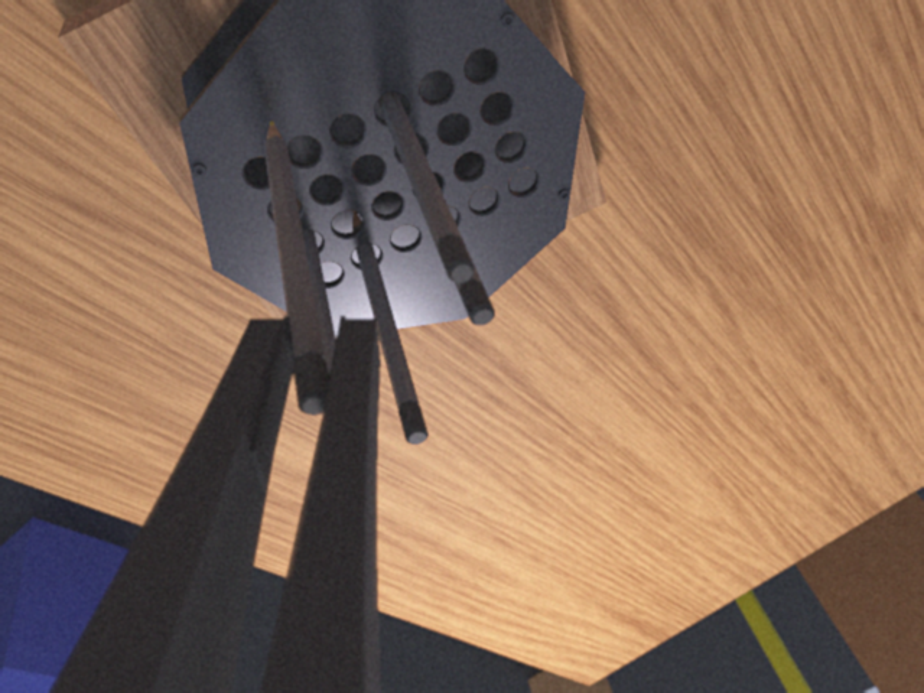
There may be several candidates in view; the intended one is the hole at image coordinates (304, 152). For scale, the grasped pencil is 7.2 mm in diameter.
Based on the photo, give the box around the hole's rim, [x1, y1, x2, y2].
[287, 136, 321, 167]
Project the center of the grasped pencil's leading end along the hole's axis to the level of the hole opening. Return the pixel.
[270, 116]
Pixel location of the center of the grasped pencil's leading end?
[271, 121]
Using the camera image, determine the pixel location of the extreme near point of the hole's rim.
[301, 136]
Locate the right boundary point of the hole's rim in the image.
[321, 149]
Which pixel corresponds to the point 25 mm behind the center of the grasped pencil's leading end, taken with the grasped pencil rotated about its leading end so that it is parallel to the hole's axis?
[277, 158]
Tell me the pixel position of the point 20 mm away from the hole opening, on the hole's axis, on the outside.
[310, 181]
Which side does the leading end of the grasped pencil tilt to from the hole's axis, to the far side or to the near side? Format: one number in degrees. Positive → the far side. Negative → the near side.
0
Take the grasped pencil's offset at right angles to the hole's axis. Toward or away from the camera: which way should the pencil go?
Away from the camera
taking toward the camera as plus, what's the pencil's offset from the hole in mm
+14 mm
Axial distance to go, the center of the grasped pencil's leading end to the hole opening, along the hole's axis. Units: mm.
4 mm
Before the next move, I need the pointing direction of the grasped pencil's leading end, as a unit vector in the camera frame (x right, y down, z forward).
[-0.25, -0.65, 0.72]
